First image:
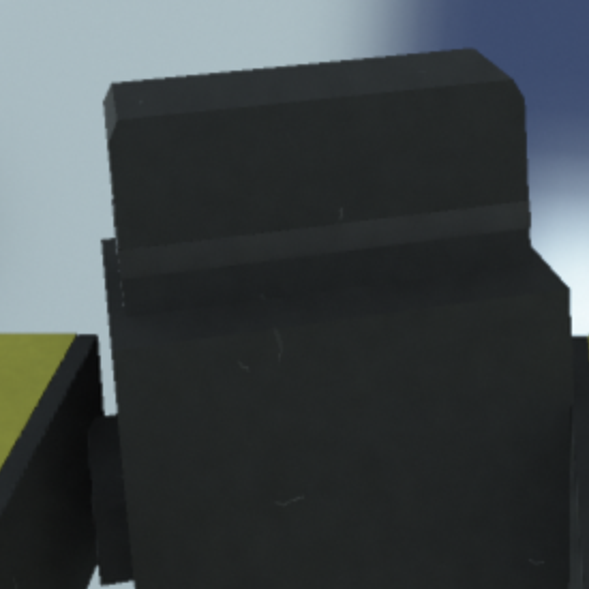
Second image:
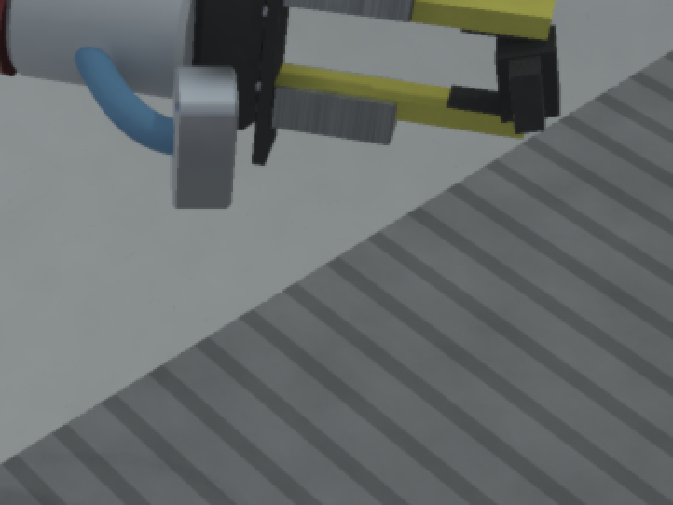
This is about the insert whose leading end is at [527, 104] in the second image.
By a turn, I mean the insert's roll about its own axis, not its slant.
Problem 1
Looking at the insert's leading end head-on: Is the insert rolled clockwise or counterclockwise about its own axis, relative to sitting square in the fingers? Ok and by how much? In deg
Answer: 15° counterclockwise
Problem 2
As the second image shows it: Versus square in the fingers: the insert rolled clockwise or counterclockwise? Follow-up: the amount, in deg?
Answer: 15° counterclockwise
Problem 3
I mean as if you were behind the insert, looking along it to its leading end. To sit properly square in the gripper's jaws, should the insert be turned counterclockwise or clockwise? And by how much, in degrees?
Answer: 15° counterclockwise
